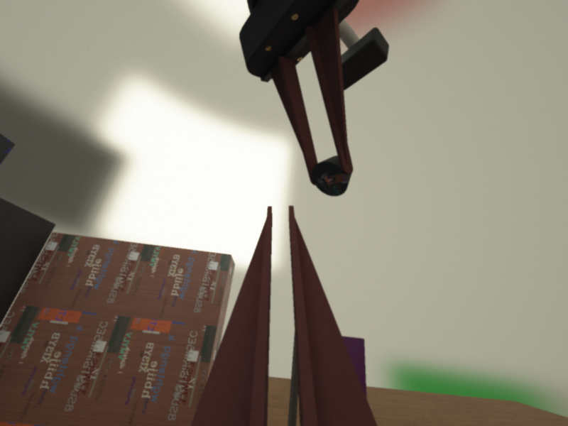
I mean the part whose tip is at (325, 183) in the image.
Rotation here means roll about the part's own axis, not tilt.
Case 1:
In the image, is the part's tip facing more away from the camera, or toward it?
Toward
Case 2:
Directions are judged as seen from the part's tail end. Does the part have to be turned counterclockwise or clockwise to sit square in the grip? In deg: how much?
Clockwise, 7.6 deg
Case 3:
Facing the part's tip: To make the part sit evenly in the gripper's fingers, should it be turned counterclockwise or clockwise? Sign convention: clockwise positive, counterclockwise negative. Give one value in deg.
-7.6
